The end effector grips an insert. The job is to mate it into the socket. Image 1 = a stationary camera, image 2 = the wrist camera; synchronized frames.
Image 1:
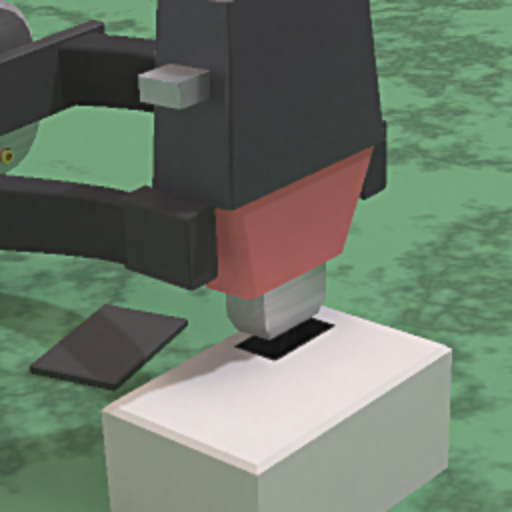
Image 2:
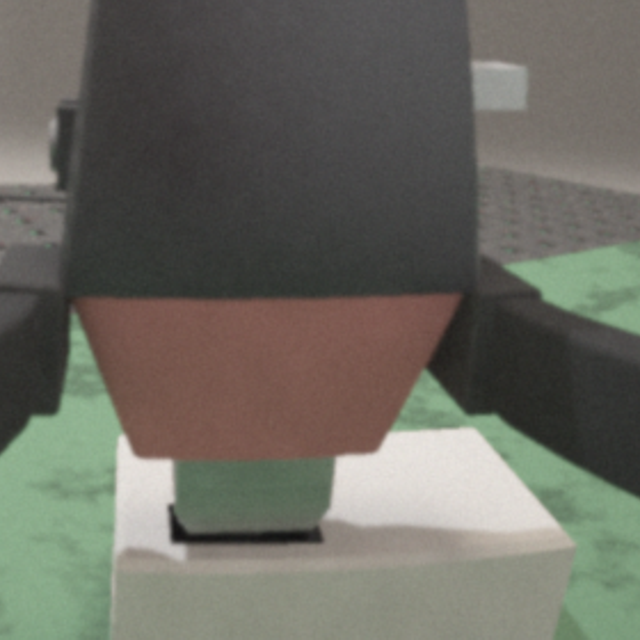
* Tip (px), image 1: [277, 321]
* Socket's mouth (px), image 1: [285, 335]
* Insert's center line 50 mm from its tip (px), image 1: [269, 128]
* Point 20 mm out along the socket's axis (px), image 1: [283, 263]
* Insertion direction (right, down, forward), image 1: [0.08, 0.84, 0.53]
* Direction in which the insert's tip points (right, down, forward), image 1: [0.09, 0.86, 0.50]
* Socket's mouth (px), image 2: [243, 523]
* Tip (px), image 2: [247, 513]
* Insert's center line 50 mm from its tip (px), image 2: [266, 211]
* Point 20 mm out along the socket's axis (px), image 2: [254, 414]
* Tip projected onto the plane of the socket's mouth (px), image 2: [245, 530]
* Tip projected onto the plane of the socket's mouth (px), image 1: [277, 333]
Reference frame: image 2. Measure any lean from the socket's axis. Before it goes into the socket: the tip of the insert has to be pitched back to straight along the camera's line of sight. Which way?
Toward the lens
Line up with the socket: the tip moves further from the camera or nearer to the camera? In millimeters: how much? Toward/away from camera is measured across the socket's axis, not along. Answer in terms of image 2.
Further, 2 mm
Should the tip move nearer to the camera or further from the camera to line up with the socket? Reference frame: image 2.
Further
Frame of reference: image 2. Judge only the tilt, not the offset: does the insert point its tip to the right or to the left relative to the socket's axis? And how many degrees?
Right, 1.0°
